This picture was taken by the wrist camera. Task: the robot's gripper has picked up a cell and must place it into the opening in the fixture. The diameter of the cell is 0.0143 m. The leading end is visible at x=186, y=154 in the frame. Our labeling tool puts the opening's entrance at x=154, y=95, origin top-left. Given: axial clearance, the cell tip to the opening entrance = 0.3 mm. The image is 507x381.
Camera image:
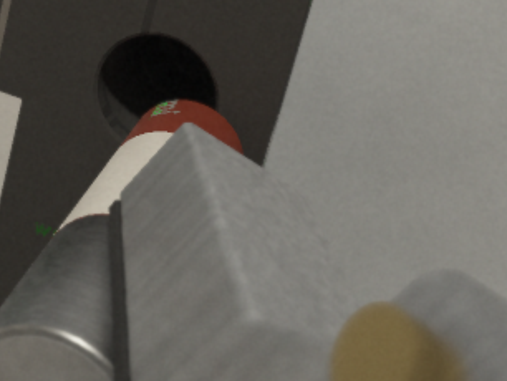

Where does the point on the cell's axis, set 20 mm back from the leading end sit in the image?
x=147, y=227
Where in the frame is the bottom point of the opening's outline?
x=153, y=154
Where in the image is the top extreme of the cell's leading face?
x=187, y=99
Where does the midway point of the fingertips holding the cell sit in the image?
x=119, y=294
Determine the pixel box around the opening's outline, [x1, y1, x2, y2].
[96, 35, 215, 154]
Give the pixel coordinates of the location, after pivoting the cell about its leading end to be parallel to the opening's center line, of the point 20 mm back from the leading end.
x=145, y=225
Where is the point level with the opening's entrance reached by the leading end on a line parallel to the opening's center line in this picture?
x=186, y=153
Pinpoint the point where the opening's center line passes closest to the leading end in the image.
x=154, y=96
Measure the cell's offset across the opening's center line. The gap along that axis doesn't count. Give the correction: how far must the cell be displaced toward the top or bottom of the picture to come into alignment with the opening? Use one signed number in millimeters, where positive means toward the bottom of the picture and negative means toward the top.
-7.1 mm
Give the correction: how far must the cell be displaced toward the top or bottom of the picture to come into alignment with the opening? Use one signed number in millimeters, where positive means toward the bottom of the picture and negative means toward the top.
-7.1 mm
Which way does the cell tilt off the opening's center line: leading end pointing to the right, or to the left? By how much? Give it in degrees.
1 deg left
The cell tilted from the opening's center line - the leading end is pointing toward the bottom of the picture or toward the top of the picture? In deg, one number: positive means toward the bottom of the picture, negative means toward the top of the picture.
-1
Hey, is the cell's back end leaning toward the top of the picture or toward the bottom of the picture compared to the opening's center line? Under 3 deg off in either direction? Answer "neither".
neither
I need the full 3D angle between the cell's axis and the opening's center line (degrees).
1
